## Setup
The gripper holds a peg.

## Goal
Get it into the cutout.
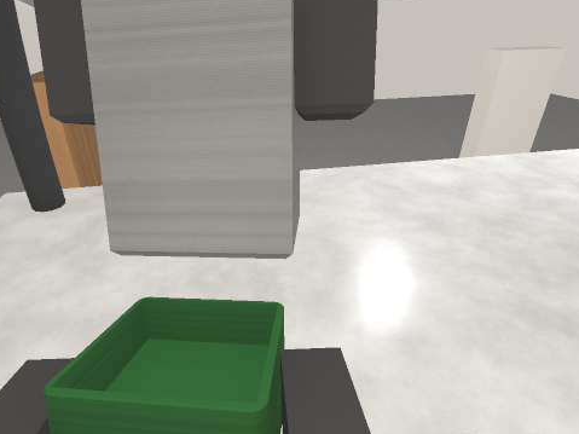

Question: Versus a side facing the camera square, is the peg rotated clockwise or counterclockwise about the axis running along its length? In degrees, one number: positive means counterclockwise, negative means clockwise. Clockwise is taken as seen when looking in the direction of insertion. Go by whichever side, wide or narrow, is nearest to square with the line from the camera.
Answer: -15
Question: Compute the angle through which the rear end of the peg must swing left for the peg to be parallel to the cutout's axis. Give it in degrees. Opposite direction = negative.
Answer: 0
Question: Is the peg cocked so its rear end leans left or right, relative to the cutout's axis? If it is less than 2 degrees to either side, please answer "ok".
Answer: ok
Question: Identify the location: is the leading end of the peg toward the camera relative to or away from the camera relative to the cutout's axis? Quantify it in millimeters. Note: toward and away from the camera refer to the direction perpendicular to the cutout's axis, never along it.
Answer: away, 4.4 mm
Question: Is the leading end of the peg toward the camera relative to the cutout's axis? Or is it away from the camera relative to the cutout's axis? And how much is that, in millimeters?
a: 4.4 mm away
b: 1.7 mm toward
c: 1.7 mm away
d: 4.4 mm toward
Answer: a
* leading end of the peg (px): [221, 235]
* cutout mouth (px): [185, 337]
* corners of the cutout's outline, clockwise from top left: [50, 386], [144, 298], [277, 303], [256, 403]
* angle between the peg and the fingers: 0 degrees
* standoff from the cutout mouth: 19.0 mm
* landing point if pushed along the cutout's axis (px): [225, 322]
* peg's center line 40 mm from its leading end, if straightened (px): [210, 17]
